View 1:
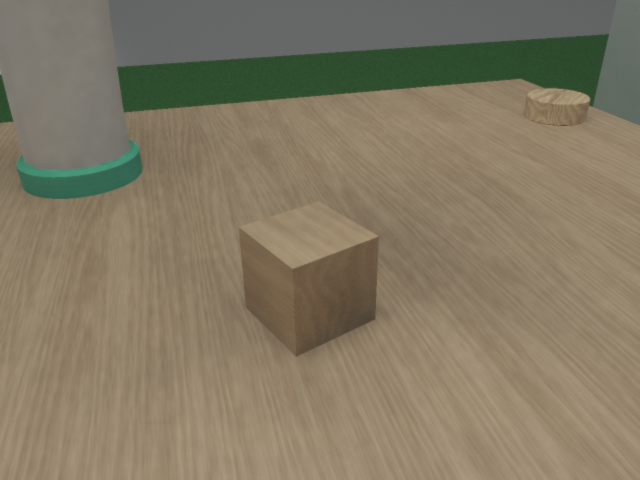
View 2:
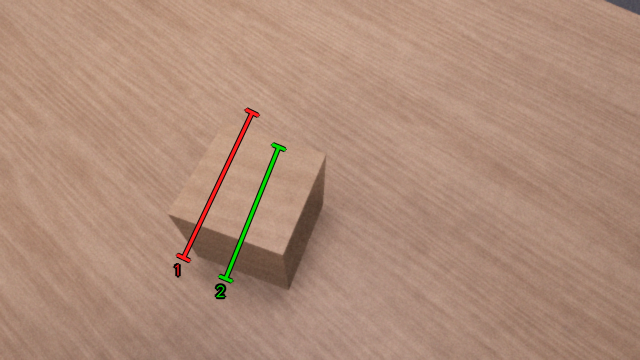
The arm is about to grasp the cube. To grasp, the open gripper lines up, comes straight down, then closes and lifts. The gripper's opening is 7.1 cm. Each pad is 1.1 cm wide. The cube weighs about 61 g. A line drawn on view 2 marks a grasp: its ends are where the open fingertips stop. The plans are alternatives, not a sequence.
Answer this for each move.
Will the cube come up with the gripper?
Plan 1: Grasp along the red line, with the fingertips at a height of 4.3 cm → Yes.
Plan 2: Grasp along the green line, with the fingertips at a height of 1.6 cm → Yes.
